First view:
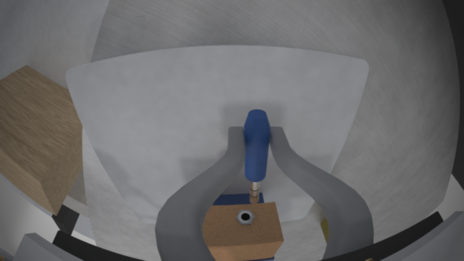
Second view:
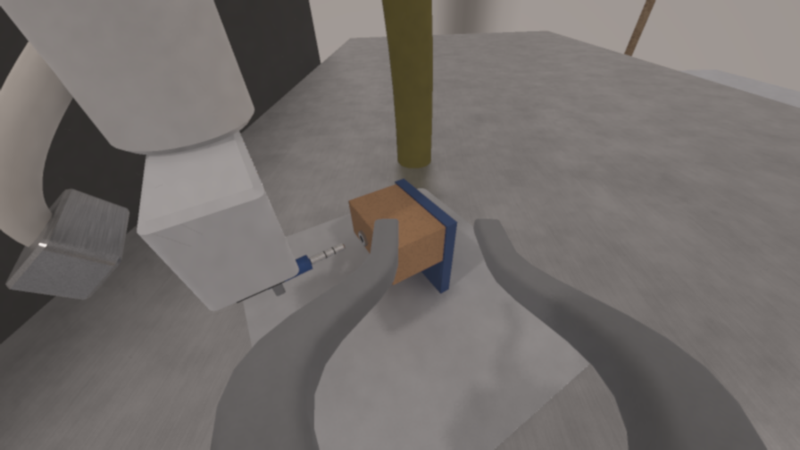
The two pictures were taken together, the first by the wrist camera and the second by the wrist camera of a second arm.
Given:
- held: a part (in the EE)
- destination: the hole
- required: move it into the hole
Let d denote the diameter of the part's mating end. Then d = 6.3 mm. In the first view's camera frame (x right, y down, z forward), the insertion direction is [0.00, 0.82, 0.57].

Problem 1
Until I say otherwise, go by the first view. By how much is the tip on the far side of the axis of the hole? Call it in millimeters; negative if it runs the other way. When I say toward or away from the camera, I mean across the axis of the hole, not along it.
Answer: 6.3
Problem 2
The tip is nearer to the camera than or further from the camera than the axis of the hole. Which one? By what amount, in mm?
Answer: 6.3 mm further
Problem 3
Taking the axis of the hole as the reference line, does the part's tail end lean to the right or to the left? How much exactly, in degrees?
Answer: 3° left
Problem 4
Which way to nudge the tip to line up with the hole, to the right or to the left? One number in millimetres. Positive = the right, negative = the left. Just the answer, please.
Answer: -4.3
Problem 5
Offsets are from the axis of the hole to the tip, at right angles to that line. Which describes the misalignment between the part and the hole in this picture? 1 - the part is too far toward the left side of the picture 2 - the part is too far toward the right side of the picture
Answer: 2
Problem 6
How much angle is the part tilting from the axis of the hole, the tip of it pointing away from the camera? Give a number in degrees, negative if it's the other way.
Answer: 1
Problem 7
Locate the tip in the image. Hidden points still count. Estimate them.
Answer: (253,200)
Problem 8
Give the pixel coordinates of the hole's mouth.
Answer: (245,216)
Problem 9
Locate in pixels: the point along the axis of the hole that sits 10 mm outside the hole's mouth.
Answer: (246,210)
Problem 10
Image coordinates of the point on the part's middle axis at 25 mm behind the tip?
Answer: (255,179)
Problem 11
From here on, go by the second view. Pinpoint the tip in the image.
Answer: (343,246)
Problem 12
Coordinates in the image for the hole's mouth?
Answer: (361,239)
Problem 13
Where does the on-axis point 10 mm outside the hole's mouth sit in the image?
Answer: (350,243)
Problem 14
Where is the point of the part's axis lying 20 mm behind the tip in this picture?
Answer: (321,256)
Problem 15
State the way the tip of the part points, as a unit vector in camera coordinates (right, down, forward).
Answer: [0.82, -0.38, 0.42]
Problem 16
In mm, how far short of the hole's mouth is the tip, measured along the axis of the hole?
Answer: 14.4 mm
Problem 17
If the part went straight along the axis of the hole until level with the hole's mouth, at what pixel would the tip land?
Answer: (359,239)
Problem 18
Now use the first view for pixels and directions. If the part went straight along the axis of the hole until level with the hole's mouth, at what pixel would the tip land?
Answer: (252,210)
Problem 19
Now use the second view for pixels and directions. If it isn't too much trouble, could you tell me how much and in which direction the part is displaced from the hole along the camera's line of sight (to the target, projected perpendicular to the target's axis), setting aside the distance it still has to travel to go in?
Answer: 7.6 mm away from the camera
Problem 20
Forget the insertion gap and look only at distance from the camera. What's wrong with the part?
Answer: Too far from the camera.
